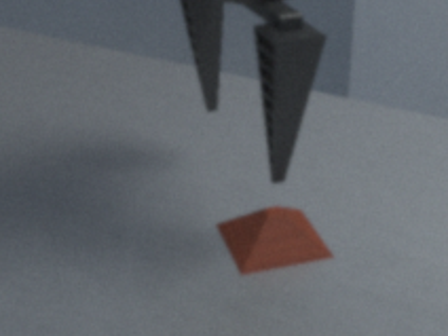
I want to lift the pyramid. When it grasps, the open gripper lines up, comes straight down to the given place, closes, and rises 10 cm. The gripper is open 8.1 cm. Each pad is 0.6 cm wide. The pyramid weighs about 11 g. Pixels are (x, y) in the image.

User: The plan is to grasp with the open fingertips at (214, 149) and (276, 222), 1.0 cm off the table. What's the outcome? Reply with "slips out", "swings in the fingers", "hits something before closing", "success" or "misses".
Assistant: hits something before closing
